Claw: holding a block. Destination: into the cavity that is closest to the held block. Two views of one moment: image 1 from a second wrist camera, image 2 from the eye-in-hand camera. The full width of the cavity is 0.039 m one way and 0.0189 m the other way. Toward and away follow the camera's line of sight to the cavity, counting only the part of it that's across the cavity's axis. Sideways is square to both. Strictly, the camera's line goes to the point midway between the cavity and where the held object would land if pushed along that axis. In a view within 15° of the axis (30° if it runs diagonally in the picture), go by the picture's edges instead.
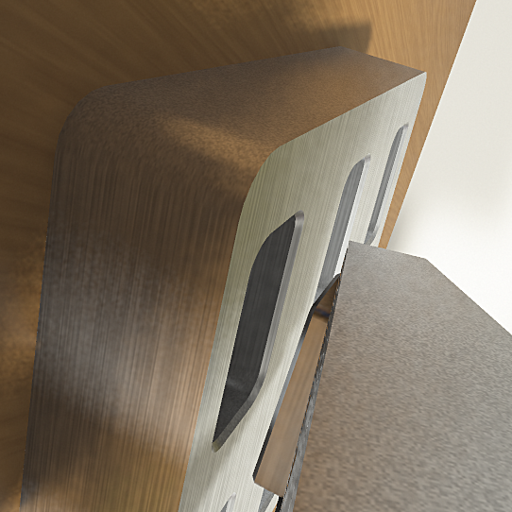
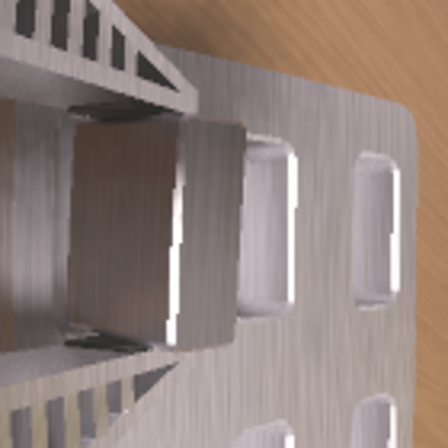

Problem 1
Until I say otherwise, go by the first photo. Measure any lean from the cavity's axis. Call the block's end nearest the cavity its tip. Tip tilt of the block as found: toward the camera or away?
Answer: As found, the tip is tilted 2° toward the camera.
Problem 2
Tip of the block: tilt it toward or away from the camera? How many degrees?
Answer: Away, 2°
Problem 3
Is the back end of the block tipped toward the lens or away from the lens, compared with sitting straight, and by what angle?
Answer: Away from the lens, 2°
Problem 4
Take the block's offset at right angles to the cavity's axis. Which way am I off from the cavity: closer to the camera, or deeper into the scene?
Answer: Closer to the camera.
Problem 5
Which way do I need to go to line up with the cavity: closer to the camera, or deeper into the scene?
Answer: Deeper into the scene.
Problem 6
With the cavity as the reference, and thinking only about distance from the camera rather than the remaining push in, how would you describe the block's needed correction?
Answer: Further from the camera
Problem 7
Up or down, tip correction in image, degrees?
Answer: Down 3°
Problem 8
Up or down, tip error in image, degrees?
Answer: Up 3°
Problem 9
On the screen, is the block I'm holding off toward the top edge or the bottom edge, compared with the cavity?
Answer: bottom
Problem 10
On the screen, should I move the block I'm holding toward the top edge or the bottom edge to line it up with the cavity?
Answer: top
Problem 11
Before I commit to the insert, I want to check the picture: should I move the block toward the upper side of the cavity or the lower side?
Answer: Move it toward the upper side in the picture.
